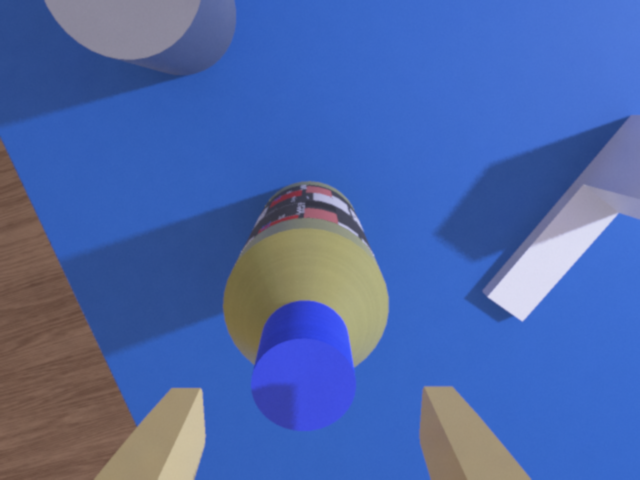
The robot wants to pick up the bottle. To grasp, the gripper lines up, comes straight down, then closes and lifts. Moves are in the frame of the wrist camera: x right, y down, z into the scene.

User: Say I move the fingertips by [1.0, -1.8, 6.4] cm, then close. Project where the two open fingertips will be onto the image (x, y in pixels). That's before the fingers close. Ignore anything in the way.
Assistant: [276, 297] and [410, 297]

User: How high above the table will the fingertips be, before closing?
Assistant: 12.4 cm

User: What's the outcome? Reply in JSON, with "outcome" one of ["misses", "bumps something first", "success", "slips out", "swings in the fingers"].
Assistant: {"outcome": "bumps something first"}

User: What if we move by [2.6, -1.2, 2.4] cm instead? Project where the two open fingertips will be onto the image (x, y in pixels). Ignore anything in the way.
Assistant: [320, 338] and [495, 337]

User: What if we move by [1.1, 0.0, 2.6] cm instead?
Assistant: [268, 378] and [441, 377]
